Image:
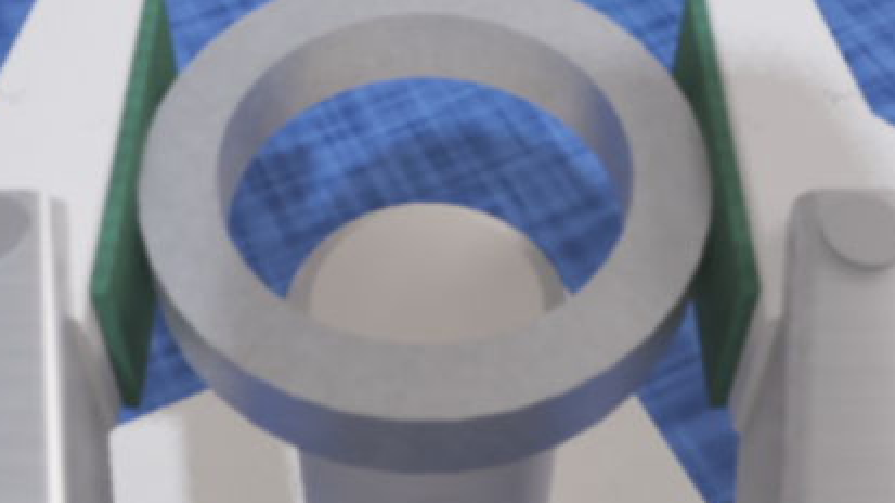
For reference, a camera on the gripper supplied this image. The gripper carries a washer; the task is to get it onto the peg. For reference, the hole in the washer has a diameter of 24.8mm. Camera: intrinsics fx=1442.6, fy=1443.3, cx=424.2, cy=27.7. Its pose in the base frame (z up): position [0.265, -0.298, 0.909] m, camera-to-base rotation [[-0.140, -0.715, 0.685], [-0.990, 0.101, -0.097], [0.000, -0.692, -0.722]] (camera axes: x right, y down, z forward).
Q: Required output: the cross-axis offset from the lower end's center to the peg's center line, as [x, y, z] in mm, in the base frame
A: [-1.5, 0.1, 0.0]
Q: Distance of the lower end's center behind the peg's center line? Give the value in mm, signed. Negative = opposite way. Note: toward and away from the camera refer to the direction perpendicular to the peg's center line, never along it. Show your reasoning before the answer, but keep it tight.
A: Lower end at (424, 224), peg at (426, 303)
Gap along the axis ≈ 6.6 mm
Pushed straight on, it lands at (424, 283)
Its miss has a component of 19.8 px away from the viewer
Scale that way ≈ 12.97 px/mm
Offset = 19.8 / 12.97 = 1.5 mm
=> 1.5
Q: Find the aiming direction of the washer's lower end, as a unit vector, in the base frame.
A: [0.00, 0.00, -1.00]
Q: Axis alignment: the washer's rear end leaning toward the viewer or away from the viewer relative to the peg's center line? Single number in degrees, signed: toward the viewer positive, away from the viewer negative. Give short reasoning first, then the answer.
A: If it were straight, the washer would be seen about 36° from end-on
It's seen about 36° from end-on
Its rear end leans 36 - 36 = 0°
=> 0
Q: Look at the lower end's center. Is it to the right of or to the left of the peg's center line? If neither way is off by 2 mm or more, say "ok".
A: ok
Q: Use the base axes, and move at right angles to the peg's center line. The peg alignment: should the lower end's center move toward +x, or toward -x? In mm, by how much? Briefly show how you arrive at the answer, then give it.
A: Move to the right ≈ 0.1 mm, along [-0.14, -0.99, 0.00]
Move away from the viewer ≈ -1.5 mm, along [0.99, -0.14, 0.00]
x: 0.1 × -0.14 + -1.5 × 0.99 = -1.5 mm
=> 1.5 mm -x
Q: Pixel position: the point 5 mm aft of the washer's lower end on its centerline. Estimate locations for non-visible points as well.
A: (424, 175)
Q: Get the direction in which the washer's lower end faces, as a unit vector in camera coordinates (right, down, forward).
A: [0.00, 0.69, 0.72]
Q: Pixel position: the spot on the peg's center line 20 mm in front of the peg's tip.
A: (427, 102)
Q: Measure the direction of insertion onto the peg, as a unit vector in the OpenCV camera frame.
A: [0.00, 0.69, 0.72]
